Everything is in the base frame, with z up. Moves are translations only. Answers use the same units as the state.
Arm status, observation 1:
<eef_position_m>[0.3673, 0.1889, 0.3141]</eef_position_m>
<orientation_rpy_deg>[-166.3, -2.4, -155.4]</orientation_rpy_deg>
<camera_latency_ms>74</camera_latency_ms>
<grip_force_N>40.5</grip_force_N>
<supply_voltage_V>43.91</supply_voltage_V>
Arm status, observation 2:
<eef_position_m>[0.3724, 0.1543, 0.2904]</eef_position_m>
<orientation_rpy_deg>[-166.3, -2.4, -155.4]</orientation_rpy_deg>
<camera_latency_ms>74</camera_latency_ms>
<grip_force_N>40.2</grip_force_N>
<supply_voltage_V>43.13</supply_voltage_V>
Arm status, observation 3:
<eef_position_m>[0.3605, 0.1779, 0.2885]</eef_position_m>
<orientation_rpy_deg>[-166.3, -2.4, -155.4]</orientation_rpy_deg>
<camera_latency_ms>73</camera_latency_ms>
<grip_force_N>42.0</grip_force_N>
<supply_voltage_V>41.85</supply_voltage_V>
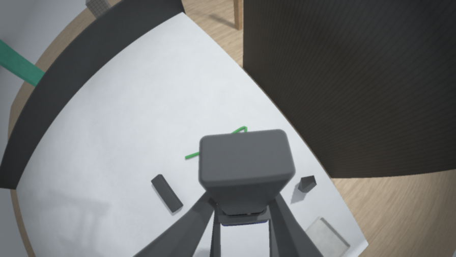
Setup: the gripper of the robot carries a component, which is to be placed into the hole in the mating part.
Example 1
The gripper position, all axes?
[0.3605, 0.1779, 0.2885]

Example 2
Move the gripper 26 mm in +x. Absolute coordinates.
[0.3865, 0.1779, 0.2885]
